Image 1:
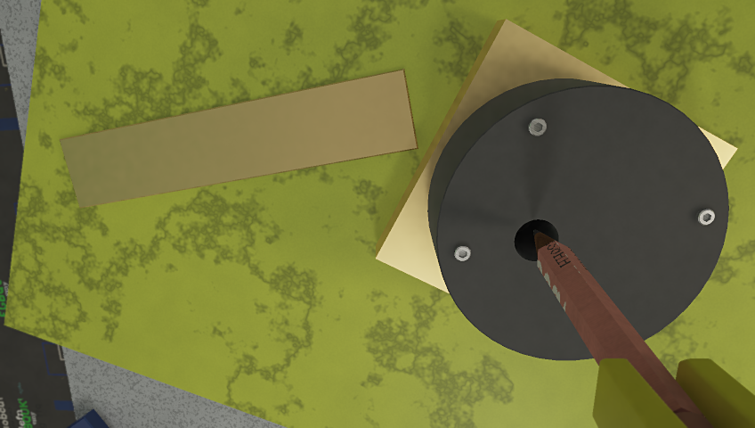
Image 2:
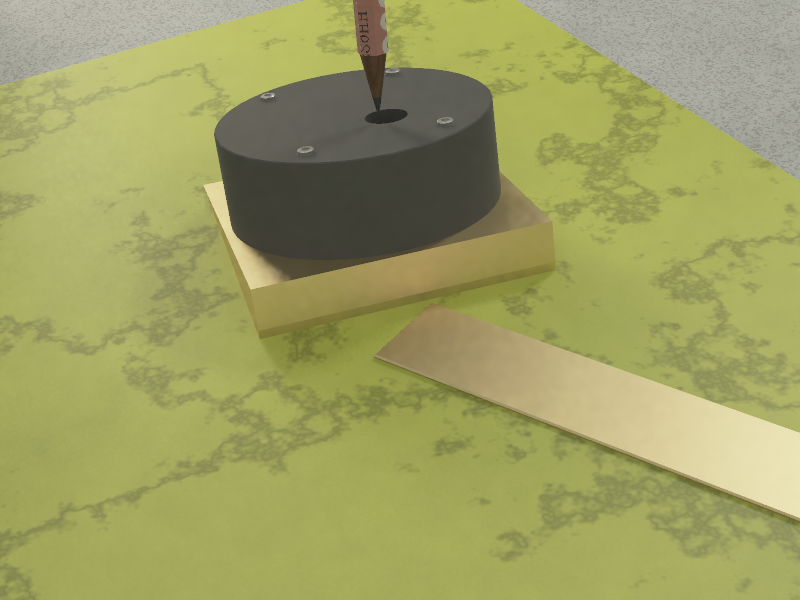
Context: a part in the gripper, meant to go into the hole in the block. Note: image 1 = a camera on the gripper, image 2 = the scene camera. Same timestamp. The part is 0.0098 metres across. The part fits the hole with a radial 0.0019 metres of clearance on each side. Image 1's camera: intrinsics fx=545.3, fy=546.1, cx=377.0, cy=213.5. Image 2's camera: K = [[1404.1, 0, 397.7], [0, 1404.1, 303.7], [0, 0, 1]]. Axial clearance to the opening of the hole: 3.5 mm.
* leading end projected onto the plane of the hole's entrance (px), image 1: (531, 227)
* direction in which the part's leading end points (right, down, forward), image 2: [0.08, 0.91, 0.41]
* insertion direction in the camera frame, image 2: [0.12, 0.89, 0.44]
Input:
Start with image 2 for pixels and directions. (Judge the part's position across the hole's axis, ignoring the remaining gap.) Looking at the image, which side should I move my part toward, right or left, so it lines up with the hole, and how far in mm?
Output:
Right, 2 mm
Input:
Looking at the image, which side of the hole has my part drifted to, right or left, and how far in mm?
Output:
Left, 2 mm
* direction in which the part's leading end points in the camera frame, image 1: [0.00, -0.35, 0.94]
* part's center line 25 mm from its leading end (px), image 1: (561, 267)
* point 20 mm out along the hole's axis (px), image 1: (556, 265)
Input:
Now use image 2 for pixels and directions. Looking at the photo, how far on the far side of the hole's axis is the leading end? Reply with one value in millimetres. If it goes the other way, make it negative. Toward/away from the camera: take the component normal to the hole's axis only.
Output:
-4
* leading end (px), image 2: (378, 110)
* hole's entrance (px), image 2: (386, 116)
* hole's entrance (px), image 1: (536, 240)
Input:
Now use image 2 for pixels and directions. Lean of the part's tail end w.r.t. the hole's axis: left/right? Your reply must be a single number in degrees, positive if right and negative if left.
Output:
3
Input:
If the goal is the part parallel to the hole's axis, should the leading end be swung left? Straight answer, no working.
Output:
no
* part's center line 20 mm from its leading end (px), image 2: (372, 47)
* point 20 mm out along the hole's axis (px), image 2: (378, 54)
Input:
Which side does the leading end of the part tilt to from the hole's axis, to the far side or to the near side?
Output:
near side
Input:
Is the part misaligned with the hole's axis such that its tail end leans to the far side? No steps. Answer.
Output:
yes
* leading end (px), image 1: (535, 230)
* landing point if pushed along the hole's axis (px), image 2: (379, 121)
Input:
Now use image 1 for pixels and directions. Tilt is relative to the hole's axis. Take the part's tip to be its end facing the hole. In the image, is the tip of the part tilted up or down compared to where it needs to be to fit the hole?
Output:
up
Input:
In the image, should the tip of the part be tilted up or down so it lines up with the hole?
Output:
down
